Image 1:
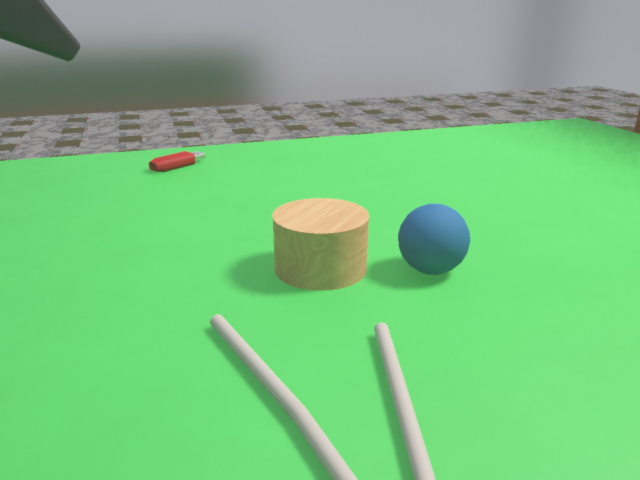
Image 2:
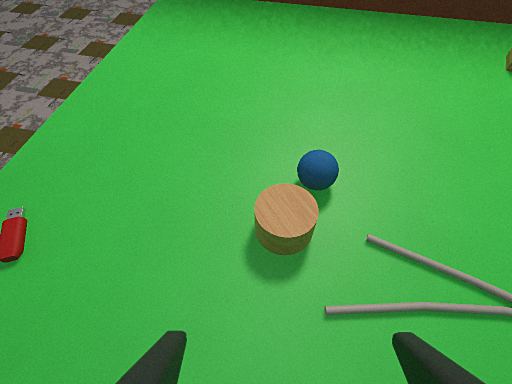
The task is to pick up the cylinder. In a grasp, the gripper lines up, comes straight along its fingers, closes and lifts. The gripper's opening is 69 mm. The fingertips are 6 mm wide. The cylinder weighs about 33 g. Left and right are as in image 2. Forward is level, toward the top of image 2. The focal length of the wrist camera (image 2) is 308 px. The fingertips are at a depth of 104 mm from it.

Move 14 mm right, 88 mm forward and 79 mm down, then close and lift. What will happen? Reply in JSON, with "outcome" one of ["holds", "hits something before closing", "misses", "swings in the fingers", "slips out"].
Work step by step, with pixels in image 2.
Open fingertips: (243, 225) and (340, 226)
Their height above the table: 35 mm
Way in: clear.
Between the pads: nothing. They close 3 mm to the side of it.
Answer: {"outcome": "misses"}

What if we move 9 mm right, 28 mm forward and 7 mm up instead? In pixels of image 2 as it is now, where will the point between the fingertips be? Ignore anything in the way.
(309, 253)

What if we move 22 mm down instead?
(284, 349)

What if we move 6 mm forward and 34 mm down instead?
(281, 338)

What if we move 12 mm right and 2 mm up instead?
(324, 337)

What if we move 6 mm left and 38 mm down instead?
(268, 355)

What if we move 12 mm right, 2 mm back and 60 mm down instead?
(304, 367)

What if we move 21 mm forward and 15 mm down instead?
(284, 291)
